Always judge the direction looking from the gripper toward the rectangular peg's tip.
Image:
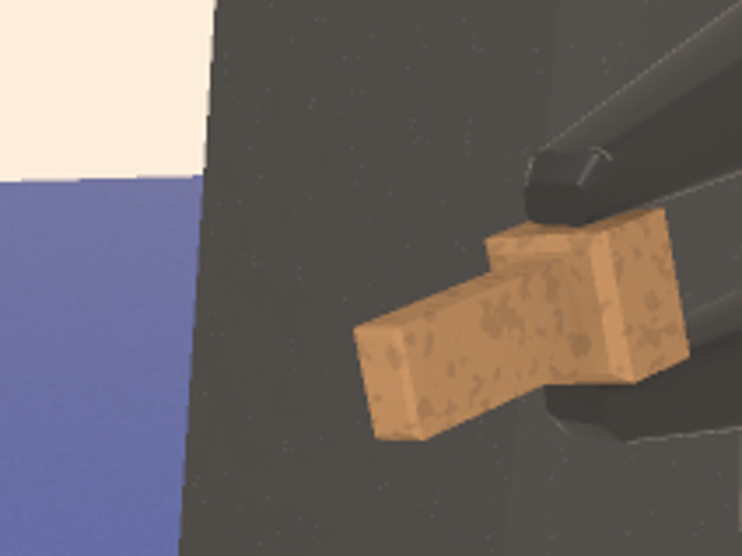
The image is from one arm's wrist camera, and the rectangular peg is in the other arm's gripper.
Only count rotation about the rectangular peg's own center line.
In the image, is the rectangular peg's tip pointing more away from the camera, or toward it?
Toward
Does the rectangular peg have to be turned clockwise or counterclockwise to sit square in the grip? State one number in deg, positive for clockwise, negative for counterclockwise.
-6
